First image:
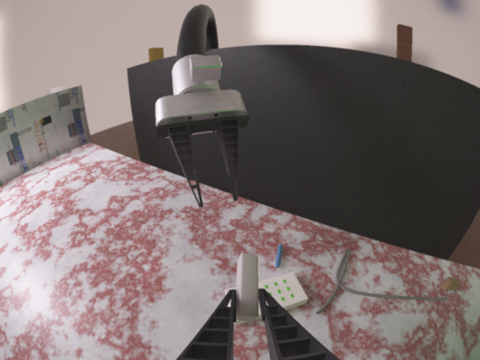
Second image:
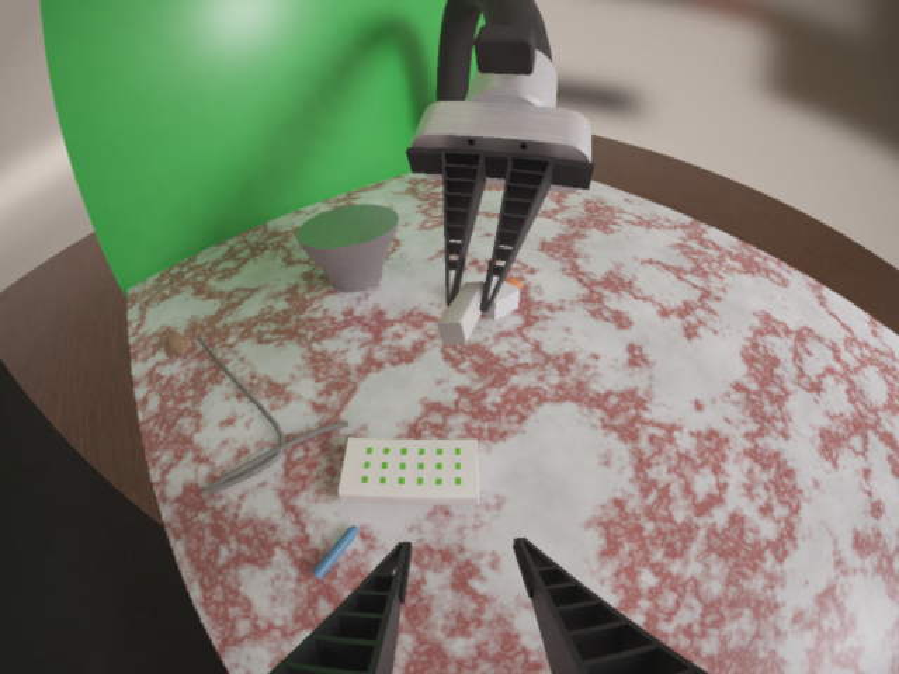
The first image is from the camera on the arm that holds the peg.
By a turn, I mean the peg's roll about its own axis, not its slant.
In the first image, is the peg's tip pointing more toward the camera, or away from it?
away

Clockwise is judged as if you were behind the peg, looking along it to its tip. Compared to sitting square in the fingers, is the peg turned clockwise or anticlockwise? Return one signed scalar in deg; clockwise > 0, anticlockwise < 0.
+15

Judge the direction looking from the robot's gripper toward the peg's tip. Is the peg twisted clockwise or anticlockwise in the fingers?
clockwise

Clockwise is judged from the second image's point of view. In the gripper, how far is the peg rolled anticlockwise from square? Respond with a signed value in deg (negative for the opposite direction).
+15
